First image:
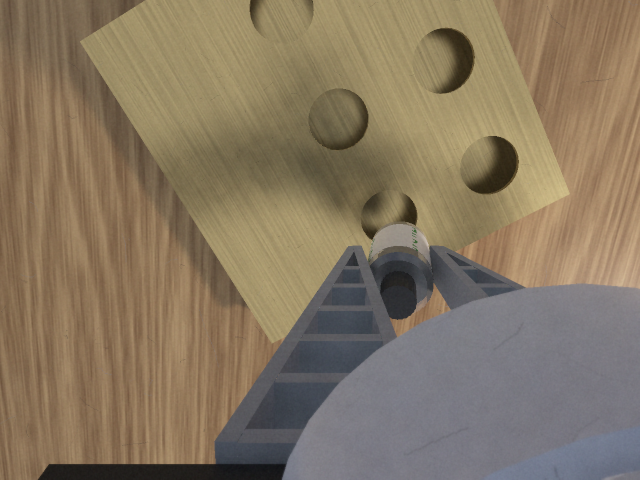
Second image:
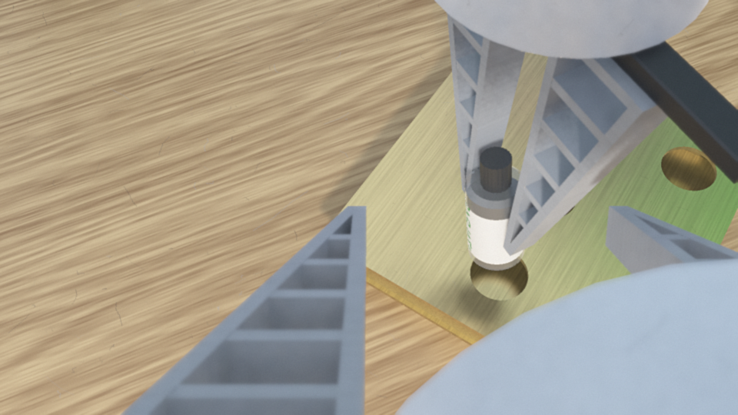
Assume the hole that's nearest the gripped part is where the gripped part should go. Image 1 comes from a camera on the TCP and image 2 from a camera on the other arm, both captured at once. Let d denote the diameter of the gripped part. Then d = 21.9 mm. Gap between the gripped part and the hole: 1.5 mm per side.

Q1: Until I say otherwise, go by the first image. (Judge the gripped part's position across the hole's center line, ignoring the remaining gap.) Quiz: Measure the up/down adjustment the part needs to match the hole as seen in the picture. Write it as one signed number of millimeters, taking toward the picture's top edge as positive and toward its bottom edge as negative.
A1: +5 mm

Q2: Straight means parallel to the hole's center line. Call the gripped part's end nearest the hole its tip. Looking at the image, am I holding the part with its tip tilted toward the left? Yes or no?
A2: No

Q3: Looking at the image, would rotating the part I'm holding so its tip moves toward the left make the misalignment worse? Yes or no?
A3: No
